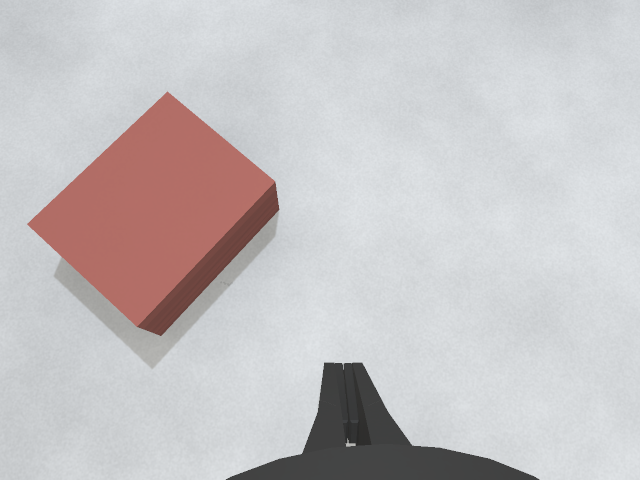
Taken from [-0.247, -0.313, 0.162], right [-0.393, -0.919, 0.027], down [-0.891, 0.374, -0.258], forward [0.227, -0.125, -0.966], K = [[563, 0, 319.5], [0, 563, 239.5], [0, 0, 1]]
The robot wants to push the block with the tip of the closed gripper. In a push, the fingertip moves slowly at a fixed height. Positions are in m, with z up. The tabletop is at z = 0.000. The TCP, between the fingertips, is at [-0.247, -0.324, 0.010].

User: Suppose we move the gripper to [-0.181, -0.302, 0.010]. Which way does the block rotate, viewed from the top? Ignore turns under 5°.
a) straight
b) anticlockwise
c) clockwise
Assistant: b

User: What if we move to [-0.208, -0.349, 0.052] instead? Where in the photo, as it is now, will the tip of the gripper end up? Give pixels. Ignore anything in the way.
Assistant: [387, 148]
